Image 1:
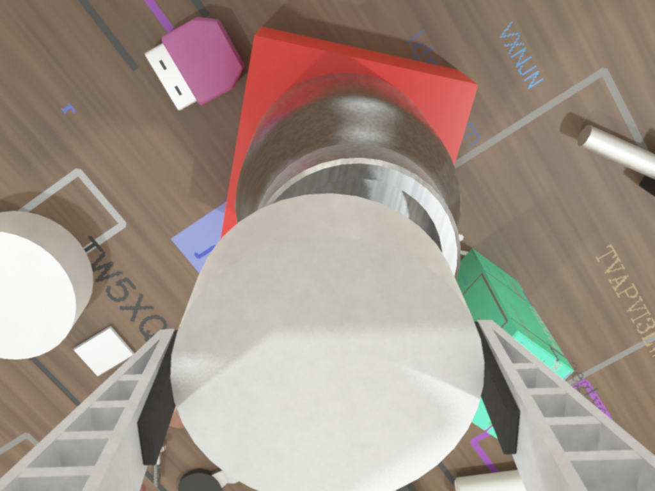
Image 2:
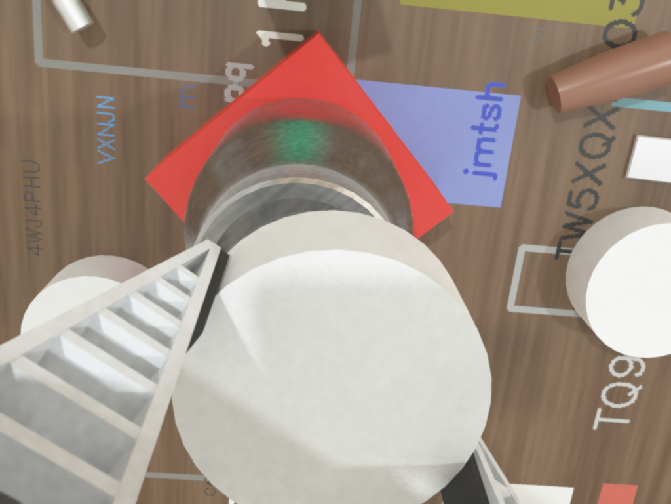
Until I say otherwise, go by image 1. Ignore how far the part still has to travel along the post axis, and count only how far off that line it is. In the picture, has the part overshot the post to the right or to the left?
It has overshot to the left.
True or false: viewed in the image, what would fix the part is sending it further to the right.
True
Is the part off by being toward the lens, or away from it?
Away from the lens, 1.7 mm.
